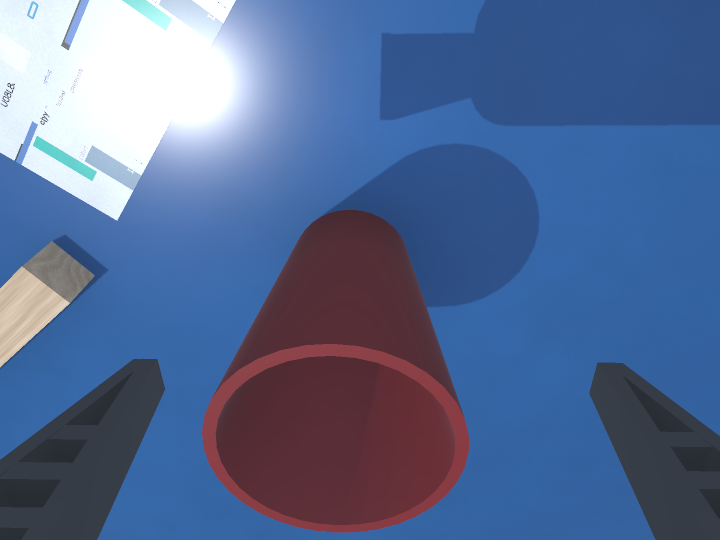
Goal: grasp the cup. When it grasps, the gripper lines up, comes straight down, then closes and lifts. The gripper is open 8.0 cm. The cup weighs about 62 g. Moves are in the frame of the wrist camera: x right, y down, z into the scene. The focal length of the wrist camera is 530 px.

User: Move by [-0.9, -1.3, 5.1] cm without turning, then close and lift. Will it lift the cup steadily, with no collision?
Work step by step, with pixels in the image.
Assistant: Open fingertips: [195, 294] and [479, 295]
Their height above the table: 7.2 cm
Way in: clear.
The fingers overlap it by 2.9 cm from their tips.
They meet a corner or a slope.
That's too steep for friction to hold.
Answer: No

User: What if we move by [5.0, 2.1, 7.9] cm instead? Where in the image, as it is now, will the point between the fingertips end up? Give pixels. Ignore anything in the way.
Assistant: [516, 392]

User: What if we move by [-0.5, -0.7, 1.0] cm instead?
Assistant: [348, 333]

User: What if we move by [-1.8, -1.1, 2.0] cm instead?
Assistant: [289, 307]
